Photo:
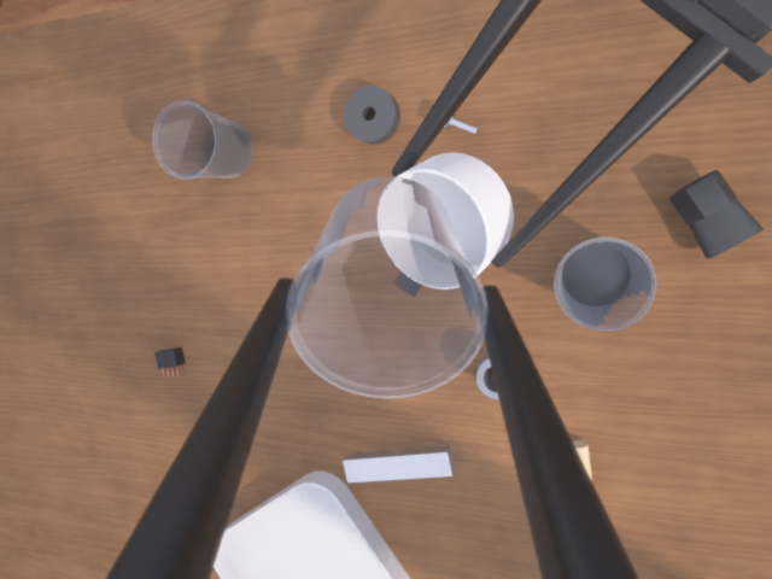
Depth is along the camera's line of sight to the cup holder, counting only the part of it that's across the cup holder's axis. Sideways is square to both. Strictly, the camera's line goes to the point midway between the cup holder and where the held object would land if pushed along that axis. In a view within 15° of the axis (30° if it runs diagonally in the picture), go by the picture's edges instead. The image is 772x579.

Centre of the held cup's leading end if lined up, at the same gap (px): (386,265)
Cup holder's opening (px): (429,232)
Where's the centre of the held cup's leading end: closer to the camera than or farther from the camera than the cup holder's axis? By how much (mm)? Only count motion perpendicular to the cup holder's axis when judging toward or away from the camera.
Closer, 10 mm
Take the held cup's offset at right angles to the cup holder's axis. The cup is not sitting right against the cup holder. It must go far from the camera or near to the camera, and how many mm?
Far from the camera, by 10 mm.
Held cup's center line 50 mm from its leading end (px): (387,312)
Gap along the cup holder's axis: 34 mm
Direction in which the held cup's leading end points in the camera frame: [0.02, -0.51, 0.86]
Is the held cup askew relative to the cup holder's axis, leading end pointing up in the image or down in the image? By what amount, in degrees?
Up, 21°
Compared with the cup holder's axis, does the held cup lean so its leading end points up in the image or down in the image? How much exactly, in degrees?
Up, 21°
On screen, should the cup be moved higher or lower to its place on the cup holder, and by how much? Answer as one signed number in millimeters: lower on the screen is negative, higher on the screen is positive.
-8 mm
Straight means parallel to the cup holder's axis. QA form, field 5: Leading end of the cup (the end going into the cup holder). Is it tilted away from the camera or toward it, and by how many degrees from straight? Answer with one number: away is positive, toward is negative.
25°
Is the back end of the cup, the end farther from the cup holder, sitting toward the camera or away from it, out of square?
Toward the camera
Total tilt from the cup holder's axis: 32°
